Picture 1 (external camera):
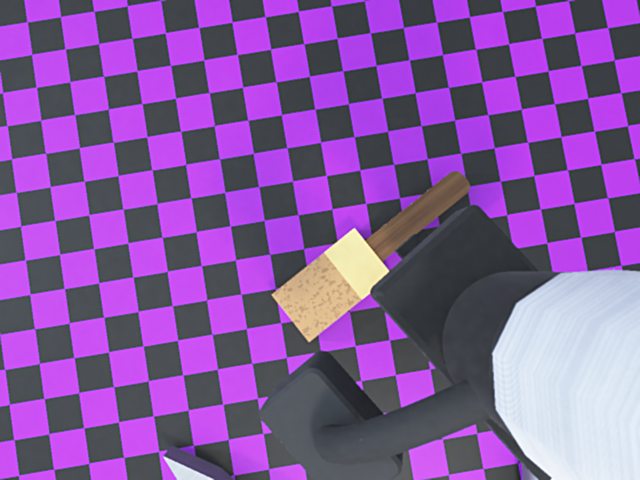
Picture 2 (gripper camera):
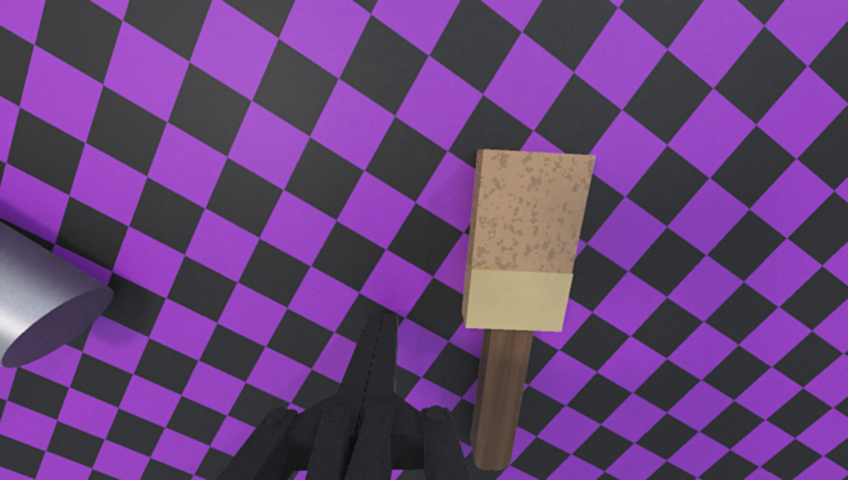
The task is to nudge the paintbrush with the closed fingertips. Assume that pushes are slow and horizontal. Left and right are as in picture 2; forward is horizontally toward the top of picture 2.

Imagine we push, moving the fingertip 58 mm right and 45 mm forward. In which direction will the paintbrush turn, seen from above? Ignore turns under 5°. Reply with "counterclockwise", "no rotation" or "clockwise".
clockwise
